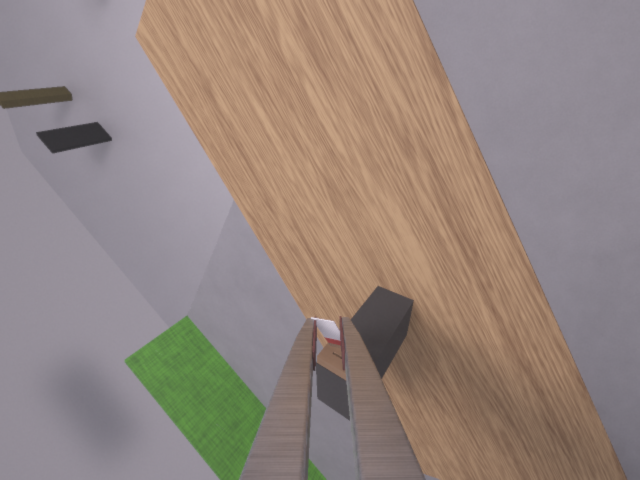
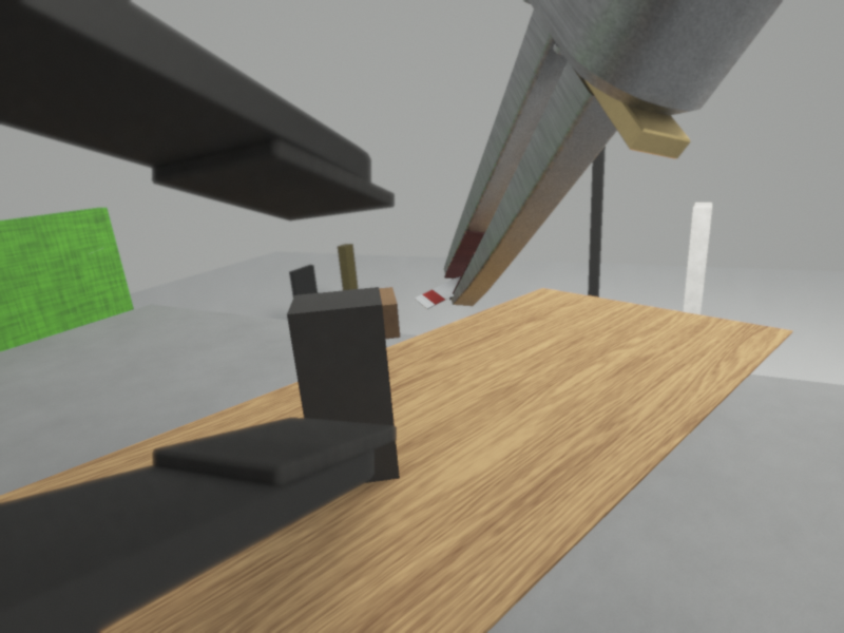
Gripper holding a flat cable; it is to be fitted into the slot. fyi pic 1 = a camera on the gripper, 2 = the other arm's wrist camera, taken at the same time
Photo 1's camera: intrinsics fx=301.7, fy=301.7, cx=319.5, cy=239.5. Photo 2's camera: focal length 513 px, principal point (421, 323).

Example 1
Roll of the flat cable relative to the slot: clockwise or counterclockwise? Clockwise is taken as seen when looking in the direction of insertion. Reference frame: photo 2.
Counterclockwise
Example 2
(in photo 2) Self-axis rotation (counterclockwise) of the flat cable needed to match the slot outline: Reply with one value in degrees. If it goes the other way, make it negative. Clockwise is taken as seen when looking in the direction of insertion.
-8
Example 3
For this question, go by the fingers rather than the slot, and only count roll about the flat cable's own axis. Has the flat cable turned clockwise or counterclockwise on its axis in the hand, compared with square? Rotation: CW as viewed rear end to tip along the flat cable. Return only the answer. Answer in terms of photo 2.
Clockwise
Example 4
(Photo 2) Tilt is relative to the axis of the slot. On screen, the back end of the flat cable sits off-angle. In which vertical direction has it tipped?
Up
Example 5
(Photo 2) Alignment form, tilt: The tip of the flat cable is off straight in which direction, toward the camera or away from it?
The tip is off straight by 9° toward the camera.
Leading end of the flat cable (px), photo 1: (341, 347)
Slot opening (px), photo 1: (343, 358)
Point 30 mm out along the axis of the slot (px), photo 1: (345, 325)
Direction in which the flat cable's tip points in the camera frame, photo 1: [0.38, 0.72, 0.58]
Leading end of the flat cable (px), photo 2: (420, 303)
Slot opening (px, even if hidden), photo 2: (396, 311)
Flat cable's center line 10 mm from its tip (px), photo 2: (438, 294)
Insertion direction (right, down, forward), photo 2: [-0.99, 0.11, -0.10]
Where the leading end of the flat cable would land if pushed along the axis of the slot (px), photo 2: (395, 306)
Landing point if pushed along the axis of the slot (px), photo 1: (340, 360)
